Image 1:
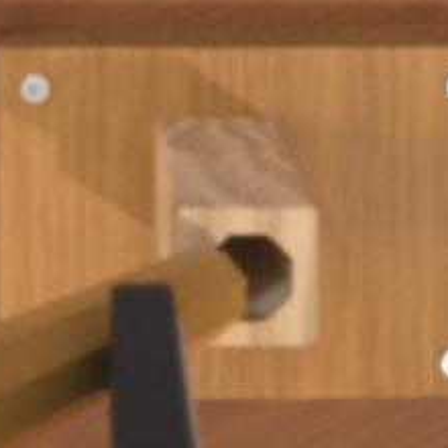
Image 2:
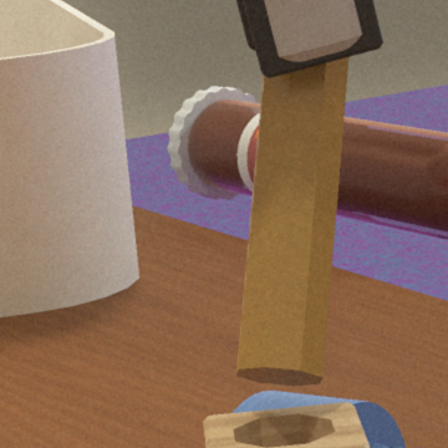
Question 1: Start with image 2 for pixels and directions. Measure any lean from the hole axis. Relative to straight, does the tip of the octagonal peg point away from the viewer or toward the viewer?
toward

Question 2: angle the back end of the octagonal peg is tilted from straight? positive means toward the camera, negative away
-28°

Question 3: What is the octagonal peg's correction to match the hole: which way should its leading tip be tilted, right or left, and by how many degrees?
Right, 10 degrees

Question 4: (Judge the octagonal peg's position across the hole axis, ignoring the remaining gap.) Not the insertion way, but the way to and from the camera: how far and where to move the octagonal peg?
5 mm closer to the camera

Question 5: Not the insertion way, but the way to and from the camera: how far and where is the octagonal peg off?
5 mm too far from the camera

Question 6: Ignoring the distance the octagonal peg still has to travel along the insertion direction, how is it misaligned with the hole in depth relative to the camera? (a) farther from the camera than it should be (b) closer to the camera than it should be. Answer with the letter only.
a
